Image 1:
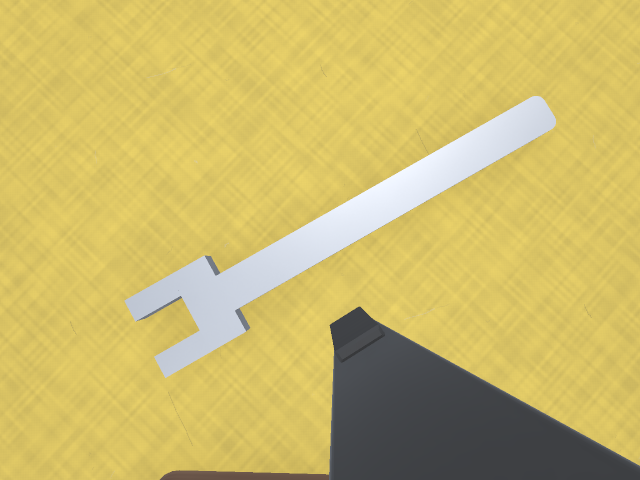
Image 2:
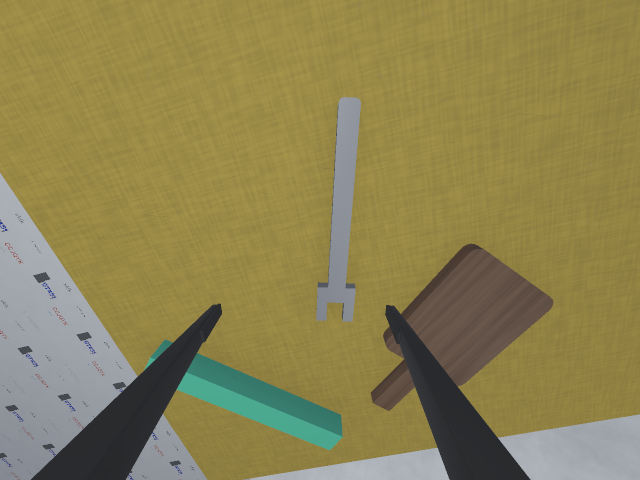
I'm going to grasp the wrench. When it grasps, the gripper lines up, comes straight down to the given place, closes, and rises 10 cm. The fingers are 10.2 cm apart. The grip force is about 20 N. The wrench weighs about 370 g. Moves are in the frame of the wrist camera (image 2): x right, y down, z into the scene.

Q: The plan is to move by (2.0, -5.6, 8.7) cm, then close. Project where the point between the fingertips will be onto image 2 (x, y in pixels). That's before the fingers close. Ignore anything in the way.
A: (330, 226)

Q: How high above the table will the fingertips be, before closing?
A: 0.5 cm

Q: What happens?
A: It's held firmly, and lifts cleanly.

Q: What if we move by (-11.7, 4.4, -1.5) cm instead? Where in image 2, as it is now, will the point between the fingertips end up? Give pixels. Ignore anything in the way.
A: (95, 394)

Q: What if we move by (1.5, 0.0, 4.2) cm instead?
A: (325, 294)
